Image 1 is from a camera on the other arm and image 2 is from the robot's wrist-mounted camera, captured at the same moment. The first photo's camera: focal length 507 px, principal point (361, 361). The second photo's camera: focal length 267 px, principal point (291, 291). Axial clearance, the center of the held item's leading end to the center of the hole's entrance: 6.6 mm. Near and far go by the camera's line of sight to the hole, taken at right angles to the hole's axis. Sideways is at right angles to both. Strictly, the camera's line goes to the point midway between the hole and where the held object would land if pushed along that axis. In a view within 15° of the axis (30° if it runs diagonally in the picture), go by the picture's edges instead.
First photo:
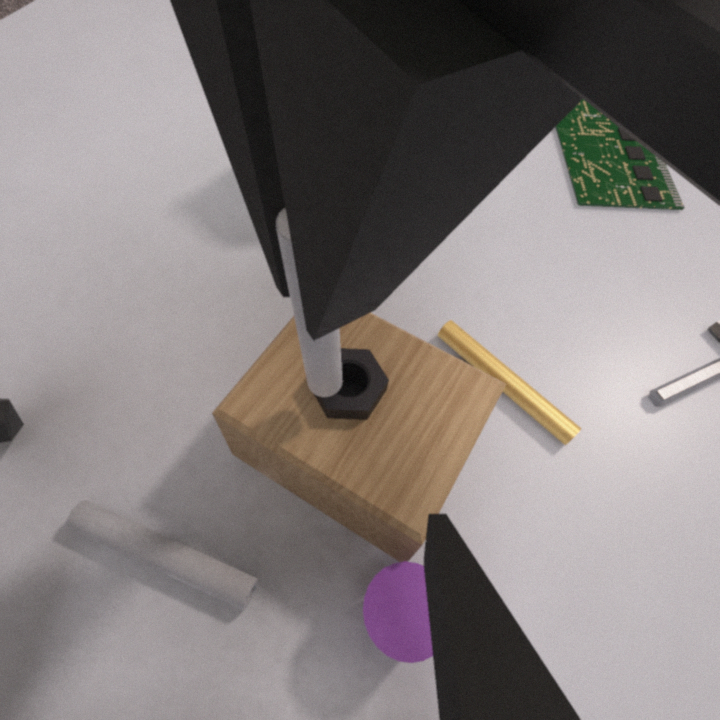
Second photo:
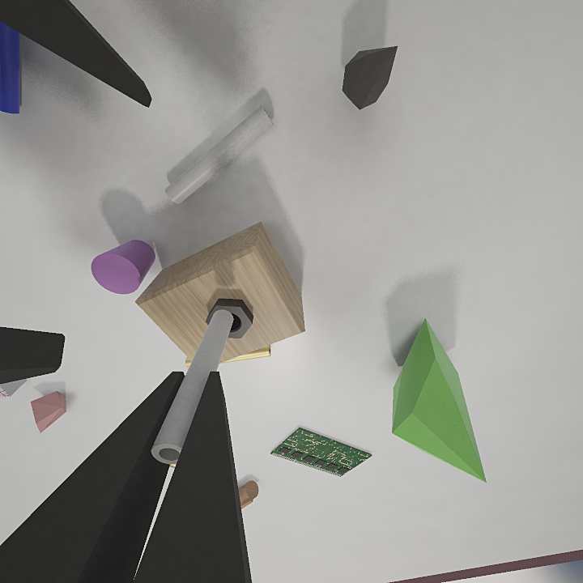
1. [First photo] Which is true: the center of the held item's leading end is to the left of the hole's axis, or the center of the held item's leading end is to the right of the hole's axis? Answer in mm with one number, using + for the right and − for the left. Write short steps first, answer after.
Tip at (324, 380), hole at (349, 378)
Gap along the axis ≈ 6.6 mm
Pushed straight in, it lands at (325, 392)
Its miss has a component of 23.6 px to the left
Scale that way ≈ 3.83 px/mm
Offset = 23.6 / 3.83 = 6.2 mm
So: -6.2
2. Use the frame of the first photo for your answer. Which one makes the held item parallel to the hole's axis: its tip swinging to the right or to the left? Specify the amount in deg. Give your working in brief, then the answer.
Tip at (324, 380)
20 mm back along its center line: (319, 341)
If it were straight, that would be at (324, 337)
The difference has a component of 4.0 px to the left
At about 4.72 px/mm, that's 4.0 / 4.72 = 0.8 mm
Its back end leans asin(0.8 / 20) = 2° that way, so its tip points to the right
So: left, 2°
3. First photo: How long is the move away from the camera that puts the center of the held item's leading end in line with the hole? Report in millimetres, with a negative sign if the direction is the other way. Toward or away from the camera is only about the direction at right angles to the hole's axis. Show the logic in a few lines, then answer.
The first photo: tip at (324, 380), hole at (349, 378)
The second photo: tip at (223, 318), hole at (229, 322)
Let g be the gap along the axis, d the offset away from the first photo's camera, and s the offset to the right in the first photo
s ≈ -6.2 mm
In the first photo it looks -1.1 mm out along the axis: 0.47 g + 0.88 d + 0.04 s = -1.1
In the second photo it looks -1.2 mm out along the axis: 0.64 g + 0.19 d + 0.75 s = -1.2
Solving: g = 6.7 mm, d = -4.6 mm
So: +4.6
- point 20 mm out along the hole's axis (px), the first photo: (351, 337)
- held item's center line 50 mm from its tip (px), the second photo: (179, 428)
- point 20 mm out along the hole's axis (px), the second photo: (219, 354)
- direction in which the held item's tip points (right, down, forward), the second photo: [-0.01, -0.47, 0.88]
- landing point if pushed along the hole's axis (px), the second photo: (226, 309)
